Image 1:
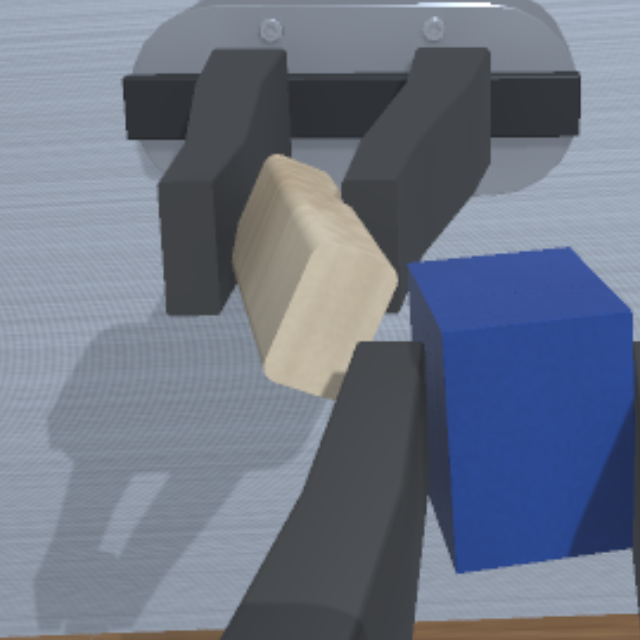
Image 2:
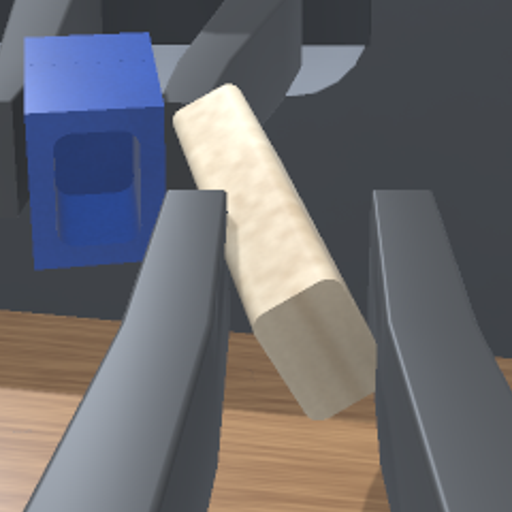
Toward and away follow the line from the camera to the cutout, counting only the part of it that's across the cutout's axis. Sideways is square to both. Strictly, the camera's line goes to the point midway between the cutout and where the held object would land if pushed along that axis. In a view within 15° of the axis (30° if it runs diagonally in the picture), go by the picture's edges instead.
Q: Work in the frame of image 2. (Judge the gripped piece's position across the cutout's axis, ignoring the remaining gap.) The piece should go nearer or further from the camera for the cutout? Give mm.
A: Further, 4 mm.
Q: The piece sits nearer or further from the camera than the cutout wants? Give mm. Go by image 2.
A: Nearer, 4 mm.
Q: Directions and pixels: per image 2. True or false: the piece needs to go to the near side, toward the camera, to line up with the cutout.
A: False
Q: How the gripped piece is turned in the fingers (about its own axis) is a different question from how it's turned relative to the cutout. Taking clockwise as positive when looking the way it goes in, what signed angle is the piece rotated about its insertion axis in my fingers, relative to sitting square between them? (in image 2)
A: -26°
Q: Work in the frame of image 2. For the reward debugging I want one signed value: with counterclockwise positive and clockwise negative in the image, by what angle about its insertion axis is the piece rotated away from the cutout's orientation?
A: 27°
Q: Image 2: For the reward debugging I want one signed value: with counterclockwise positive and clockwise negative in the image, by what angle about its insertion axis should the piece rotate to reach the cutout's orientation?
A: -27°
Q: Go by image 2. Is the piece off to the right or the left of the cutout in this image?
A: The right
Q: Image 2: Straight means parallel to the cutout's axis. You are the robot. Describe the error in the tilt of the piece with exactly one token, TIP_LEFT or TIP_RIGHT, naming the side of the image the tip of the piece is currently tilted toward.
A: TIP_LEFT
